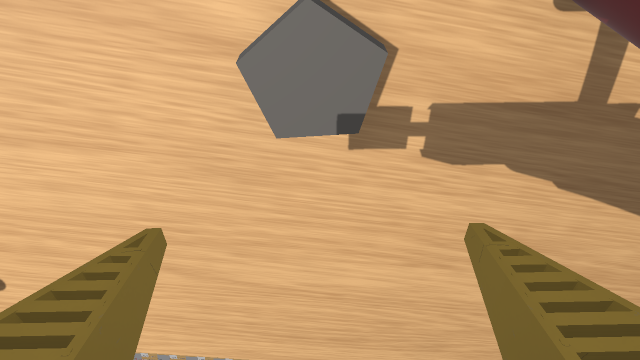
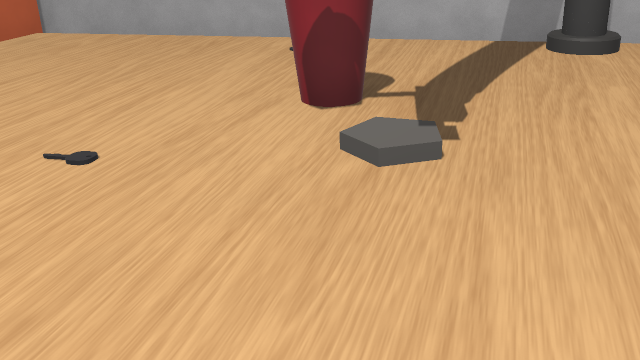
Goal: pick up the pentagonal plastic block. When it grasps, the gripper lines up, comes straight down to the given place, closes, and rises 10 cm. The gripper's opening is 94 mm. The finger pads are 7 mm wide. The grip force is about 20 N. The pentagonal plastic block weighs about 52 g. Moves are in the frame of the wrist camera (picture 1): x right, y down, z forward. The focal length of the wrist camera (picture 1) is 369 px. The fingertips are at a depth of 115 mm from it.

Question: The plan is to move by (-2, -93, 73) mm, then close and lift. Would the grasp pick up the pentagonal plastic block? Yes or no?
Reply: No
